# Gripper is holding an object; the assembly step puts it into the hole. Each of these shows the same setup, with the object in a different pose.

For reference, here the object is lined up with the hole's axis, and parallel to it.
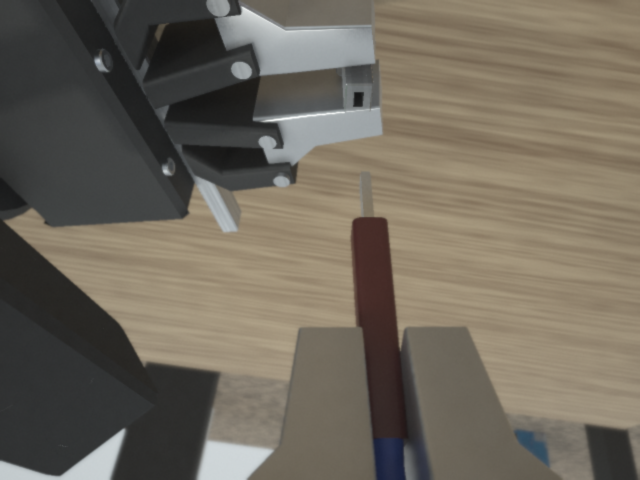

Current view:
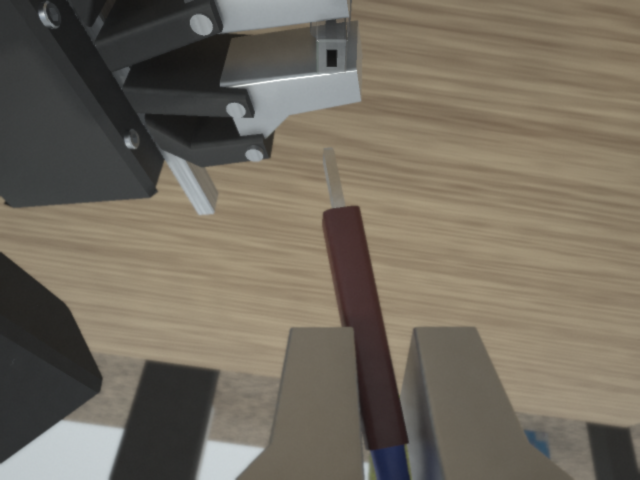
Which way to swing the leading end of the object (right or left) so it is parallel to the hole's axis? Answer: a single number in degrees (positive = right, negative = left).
+9
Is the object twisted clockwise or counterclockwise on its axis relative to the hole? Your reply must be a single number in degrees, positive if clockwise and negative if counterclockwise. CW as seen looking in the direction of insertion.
0
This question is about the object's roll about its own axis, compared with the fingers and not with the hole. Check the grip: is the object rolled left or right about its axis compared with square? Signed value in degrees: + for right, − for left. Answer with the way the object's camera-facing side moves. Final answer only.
+1
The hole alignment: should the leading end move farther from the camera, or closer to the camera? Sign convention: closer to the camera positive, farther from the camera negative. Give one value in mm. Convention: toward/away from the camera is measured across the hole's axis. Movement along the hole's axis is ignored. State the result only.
+3.0
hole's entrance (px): (331, 58)
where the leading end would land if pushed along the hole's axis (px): (325, 71)

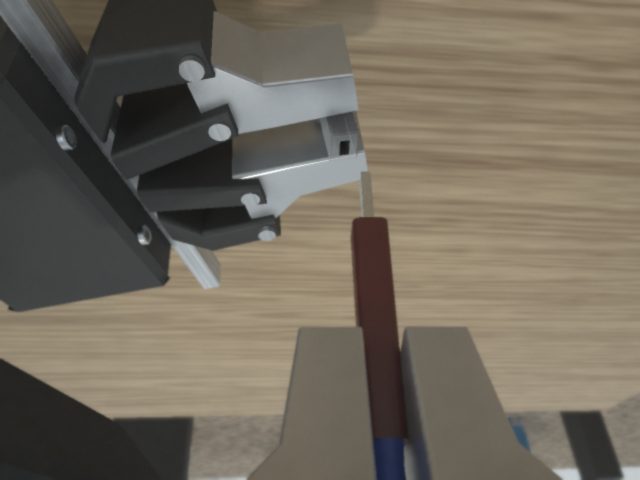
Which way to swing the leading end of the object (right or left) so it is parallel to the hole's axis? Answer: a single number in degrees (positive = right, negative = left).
-9
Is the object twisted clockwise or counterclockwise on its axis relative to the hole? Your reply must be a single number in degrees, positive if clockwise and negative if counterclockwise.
0
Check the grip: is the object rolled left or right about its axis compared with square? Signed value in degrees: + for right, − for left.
0
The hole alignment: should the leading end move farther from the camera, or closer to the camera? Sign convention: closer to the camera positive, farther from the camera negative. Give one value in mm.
-2.0
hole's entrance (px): (344, 148)
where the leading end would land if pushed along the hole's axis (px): (353, 138)
